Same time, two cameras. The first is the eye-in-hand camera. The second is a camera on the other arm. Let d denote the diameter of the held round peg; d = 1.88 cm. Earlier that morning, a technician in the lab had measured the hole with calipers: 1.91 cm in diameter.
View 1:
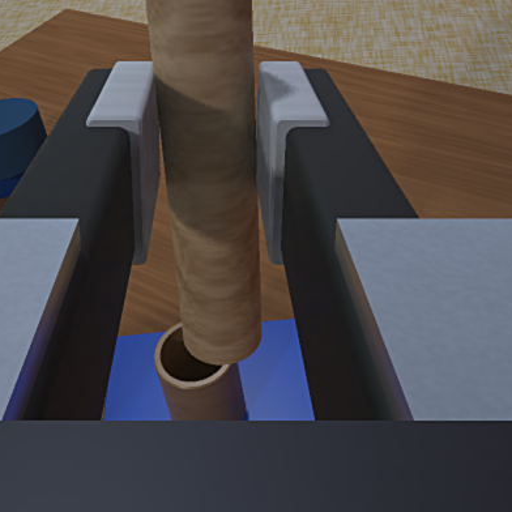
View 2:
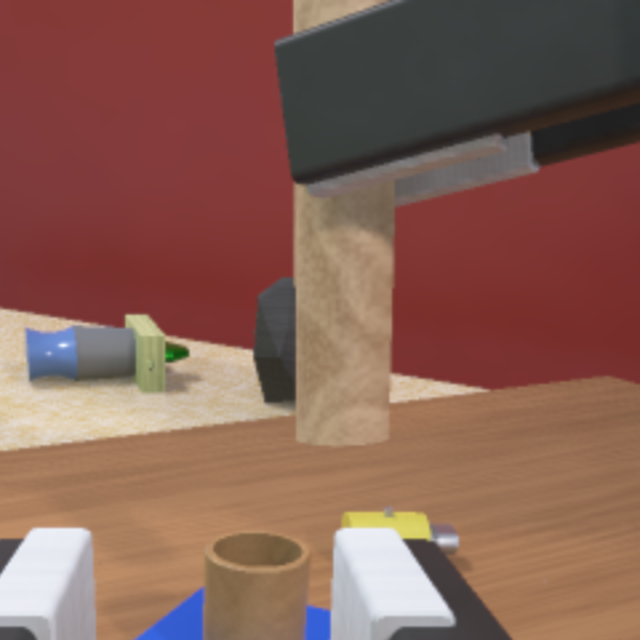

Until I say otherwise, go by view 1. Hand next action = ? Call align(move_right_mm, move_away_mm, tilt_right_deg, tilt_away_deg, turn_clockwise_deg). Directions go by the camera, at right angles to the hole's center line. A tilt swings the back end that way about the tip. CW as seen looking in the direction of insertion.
align(-8.1, 14.7, -5, -5, 0)

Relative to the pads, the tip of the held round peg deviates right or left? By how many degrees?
Right, 4°

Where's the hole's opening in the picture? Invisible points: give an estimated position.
[193, 351]

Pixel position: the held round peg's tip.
[222, 333]

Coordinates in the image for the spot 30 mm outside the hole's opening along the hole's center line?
[175, 278]

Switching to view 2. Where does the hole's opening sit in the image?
[257, 549]

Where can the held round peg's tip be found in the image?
[342, 438]

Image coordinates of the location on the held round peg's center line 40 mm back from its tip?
[344, 227]

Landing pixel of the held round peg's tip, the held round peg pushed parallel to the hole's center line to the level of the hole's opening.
[333, 545]

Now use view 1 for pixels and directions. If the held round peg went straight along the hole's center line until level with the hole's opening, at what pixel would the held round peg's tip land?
[233, 390]

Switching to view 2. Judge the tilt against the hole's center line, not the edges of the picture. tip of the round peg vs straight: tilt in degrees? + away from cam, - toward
-6°
